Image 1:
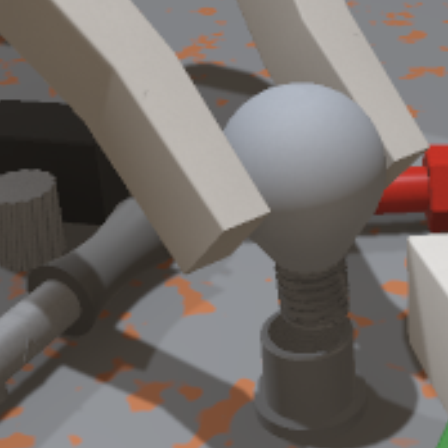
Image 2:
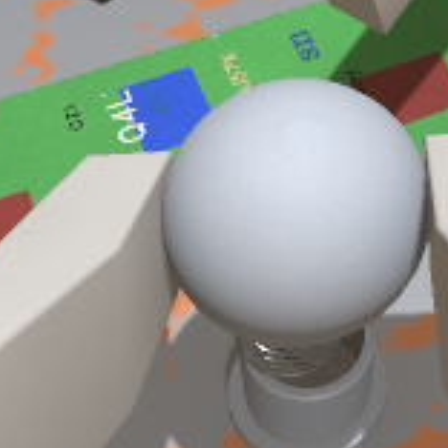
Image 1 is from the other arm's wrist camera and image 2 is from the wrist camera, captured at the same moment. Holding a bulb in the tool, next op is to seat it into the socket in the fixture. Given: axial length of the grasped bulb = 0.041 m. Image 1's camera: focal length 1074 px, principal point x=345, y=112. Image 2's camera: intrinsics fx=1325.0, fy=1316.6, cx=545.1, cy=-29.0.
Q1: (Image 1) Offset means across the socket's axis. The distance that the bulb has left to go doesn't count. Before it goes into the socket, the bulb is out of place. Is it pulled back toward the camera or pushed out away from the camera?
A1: Pushed out

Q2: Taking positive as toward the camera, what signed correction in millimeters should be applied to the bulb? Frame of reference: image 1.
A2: +2.1 mm

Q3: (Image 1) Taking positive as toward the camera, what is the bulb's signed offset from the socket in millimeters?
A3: -2.1 mm

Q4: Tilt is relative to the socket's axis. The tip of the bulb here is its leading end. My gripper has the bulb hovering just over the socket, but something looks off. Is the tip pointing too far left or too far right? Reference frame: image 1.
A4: Too far right.

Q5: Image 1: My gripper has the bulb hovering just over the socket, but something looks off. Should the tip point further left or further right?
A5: Further left.

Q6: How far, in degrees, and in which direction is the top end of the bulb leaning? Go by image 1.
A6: 3° to the left

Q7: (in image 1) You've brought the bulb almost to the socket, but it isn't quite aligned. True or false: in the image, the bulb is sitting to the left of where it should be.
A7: False

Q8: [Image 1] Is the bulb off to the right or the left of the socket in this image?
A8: The right

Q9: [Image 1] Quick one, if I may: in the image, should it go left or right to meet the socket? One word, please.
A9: left
